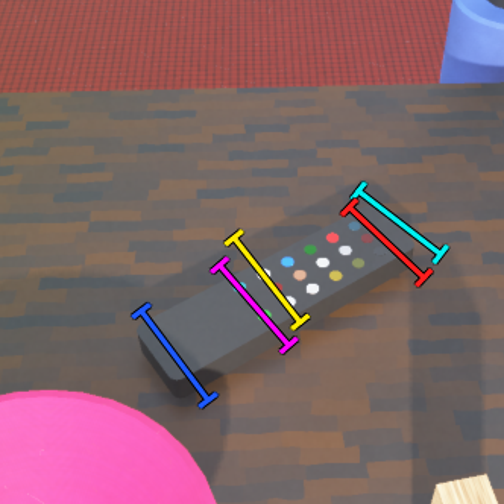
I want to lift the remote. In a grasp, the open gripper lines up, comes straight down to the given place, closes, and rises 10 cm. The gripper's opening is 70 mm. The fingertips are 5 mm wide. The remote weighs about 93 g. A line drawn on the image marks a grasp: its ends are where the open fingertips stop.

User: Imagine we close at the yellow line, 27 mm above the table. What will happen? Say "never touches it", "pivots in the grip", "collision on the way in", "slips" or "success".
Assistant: never touches it
